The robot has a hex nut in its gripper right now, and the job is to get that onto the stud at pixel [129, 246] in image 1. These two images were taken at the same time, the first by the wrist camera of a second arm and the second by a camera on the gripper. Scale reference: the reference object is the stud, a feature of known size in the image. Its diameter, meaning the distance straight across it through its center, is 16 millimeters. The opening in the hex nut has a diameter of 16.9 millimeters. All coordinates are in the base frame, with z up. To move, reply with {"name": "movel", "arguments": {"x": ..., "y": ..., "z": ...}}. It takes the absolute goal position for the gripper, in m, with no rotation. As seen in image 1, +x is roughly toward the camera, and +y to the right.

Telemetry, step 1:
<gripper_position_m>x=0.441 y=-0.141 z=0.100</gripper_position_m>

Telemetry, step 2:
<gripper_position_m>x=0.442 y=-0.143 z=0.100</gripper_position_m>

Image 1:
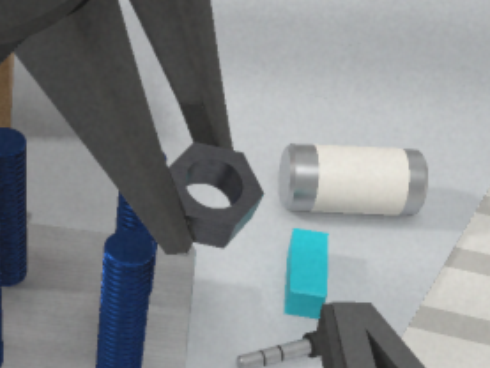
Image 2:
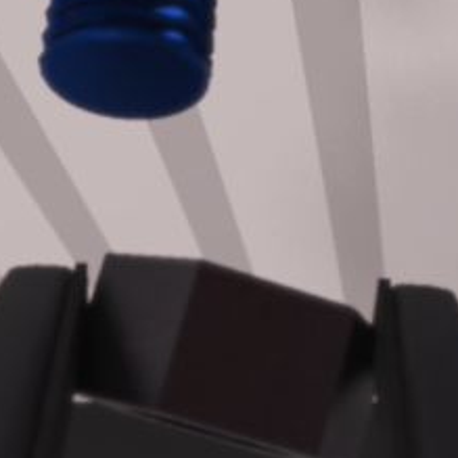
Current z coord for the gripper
0.100 m
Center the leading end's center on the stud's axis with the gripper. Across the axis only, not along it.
{"name": "movel", "arguments": {"x": 0.449, "y": -0.164, "z": 0.100}}
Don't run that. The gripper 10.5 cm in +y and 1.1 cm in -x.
{"name": "movel", "arguments": {"x": 0.431, "y": -0.038, "z": 0.100}}
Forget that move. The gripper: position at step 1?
x=0.441 y=-0.141 z=0.100
